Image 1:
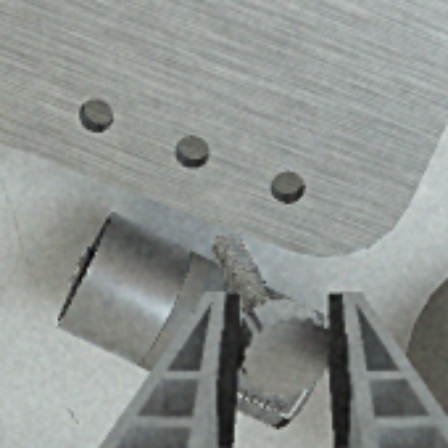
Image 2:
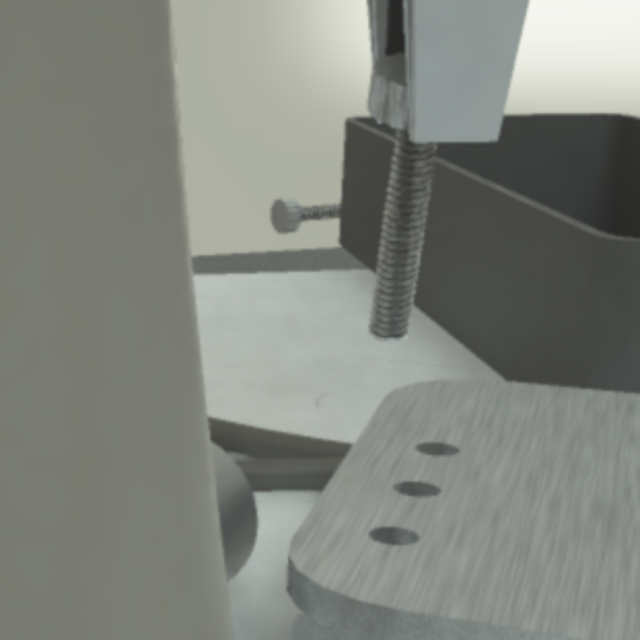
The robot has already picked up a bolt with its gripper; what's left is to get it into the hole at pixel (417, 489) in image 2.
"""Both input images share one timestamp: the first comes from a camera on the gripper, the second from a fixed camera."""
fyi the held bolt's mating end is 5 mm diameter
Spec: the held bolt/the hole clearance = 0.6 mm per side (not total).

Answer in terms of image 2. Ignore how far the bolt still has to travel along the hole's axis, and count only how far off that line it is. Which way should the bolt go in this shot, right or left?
It should go right.

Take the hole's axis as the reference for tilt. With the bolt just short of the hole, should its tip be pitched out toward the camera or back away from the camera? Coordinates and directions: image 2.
Out toward the camera

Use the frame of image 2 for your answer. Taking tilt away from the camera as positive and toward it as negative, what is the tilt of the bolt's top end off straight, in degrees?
-16°

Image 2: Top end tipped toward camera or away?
toward

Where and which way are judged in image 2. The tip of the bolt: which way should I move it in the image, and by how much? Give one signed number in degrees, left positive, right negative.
-4°

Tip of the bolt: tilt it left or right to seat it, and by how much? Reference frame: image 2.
Right by 4°

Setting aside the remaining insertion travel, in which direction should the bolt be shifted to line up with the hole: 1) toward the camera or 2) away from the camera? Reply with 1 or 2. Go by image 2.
2
